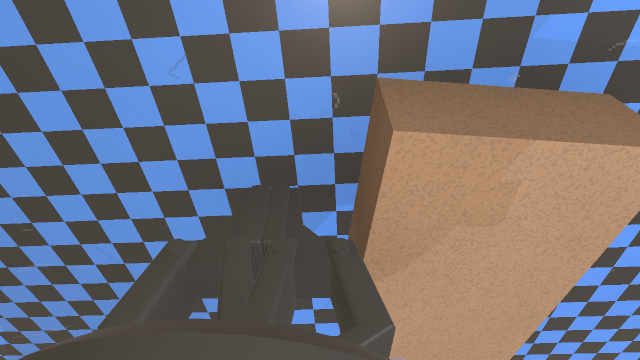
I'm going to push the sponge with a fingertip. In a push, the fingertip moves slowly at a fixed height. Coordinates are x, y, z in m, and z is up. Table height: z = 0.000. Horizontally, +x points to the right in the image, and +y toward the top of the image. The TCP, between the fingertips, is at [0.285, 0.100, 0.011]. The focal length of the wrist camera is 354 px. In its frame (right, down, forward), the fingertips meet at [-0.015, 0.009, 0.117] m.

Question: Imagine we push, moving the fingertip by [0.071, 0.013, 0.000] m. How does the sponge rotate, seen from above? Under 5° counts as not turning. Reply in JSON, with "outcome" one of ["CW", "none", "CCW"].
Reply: {"outcome": "CW"}

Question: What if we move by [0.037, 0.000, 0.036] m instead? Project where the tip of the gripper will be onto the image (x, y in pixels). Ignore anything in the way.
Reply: [403, 302]
